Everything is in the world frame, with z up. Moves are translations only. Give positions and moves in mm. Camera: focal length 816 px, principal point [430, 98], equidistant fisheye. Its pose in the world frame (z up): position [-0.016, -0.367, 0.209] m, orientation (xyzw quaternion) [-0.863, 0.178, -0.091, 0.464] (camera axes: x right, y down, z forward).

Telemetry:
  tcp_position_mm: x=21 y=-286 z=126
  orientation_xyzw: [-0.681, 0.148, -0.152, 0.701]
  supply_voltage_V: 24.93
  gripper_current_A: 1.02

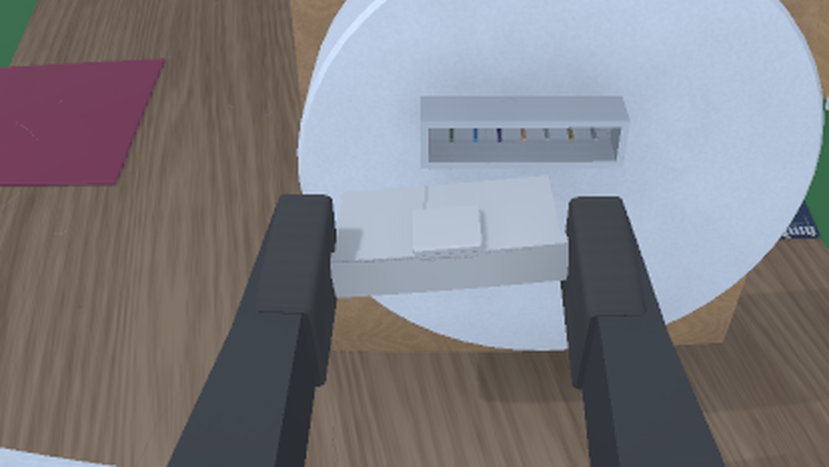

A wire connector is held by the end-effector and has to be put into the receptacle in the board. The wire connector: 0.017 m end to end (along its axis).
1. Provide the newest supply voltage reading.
24.93 V
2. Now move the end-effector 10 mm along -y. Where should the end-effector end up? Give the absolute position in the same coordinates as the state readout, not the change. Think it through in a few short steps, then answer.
Now at x=21 y=-286 z=126
Move by x=0 y=-10 z=0
x: 21 + 0 = 21
y: -286 - 10 = -296
z: 126 + 0 = 126
So: x=21 y=-296 z=126
